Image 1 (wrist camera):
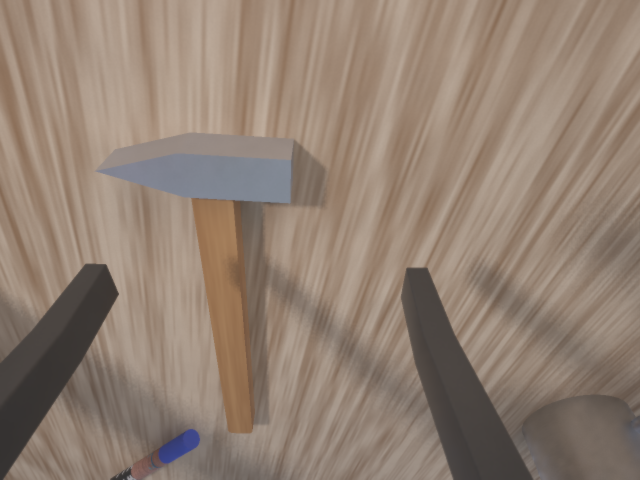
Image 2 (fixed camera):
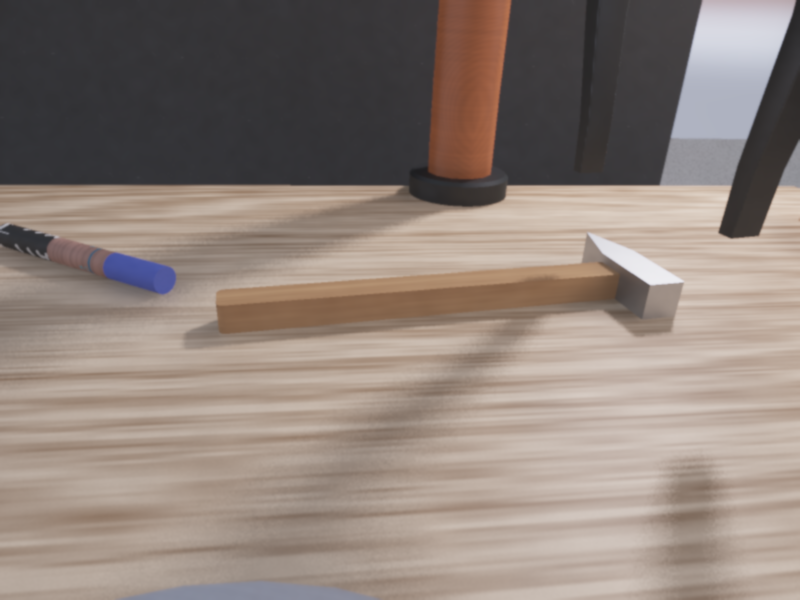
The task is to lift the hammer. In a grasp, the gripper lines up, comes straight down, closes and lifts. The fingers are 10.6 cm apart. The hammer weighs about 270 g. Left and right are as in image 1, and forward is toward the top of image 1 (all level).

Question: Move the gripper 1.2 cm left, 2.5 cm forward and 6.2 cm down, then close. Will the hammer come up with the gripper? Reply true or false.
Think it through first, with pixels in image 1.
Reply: Open fingertips: (126, 143) and (362, 146)
Their height above the table: 0.5 cm
Way in: a finger hits the hammer at (116, 177).
Answer: false

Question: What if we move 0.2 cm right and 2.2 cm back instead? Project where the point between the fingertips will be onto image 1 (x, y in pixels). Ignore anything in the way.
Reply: (268, 321)

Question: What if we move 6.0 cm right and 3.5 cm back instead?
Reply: (408, 342)

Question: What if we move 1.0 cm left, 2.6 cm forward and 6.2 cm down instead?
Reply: (247, 144)

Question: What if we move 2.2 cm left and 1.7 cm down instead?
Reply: (208, 251)
